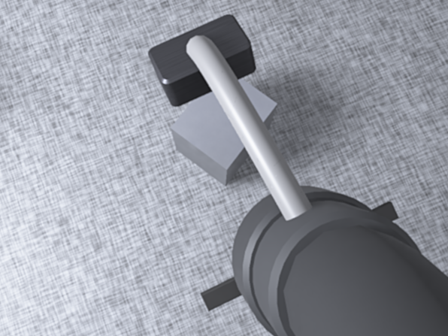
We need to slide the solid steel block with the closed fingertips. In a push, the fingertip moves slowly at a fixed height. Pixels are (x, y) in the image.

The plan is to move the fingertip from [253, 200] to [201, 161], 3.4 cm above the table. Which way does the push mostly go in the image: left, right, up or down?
left

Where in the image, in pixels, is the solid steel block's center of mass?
[223, 128]

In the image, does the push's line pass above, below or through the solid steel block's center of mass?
Below it

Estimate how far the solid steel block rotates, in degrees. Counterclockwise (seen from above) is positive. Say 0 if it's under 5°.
-30
